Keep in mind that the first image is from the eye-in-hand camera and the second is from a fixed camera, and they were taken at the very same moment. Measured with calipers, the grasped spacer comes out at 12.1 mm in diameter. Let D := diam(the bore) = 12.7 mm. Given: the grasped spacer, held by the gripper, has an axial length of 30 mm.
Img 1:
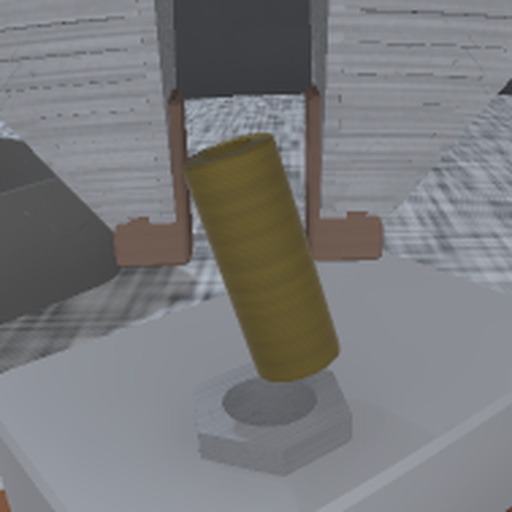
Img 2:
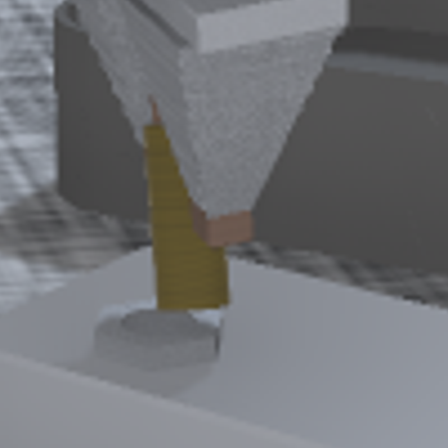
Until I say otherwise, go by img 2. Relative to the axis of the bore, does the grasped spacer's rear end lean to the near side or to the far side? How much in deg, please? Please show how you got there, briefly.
If it were straight, the grasped spacer would be seen about 69° from end-on
It's seen about 83° from end-on
Its rear end leans 83 - 69 = 14° to the far side, so its tip points to the near side
So: 14° to the far side

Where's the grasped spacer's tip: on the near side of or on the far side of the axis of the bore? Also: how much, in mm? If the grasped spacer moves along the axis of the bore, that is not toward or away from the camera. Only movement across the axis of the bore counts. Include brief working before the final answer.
Img 2: tip at [193, 306], bore at [158, 321]
Img 1: tip at [298, 357], bore at [269, 399]
Let g be the gap along the axis, d the offset away from img 2's camera, and s the offset to the right in img 2
s ≈ 5.8 mm
In img 2 it looks 2.5 mm out along the axis: 0.93 g + 0.37 d = 2.5
In img 1 it looks 4.2 mm across the axis (right is positive): -0.96 d + 0.3 s = 4.2
Solving: g = 3.7 mm, d = -2.6 mm
So: 2.6 mm to the near side

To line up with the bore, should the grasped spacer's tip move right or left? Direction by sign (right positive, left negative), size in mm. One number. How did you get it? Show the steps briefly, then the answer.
Tip at [193, 306], bore at [158, 321]
Gap along the axis ≈ 3.7 mm
Pushed straight in, it lands at [193, 327]
Its miss has a component of 35.1 px right
Scale that way ≈ 6.1 px/mm
Offset = 35.1 / 6.1 = 5.8 mm
So: -5.8

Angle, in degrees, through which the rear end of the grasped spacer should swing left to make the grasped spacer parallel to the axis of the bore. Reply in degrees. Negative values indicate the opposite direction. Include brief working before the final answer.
Tip at [193, 306]
20 mm back along its center line: [184, 185]
If it were straight, that would be at [193, 191]
The difference has a component of 8.7 px left
At about 6.2 px/mm, that's 8.7 / 6.2 = 1.4 mm
Its rear end leans asin(1.4 / 20) = 4° that way, so its tip points right
So: -4
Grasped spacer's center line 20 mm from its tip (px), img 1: [253, 225]
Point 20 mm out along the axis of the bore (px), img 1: [262, 260]
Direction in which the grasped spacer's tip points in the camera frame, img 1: [0.31, 0.85, 0.41]
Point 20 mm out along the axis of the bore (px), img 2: [157, 208]
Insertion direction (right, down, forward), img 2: [0.05, 0.94, 0.35]
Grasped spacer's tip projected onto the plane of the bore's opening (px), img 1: [298, 380]

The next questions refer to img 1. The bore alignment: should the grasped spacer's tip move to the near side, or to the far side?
Near side

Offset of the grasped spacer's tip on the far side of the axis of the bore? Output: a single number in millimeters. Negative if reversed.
4.8
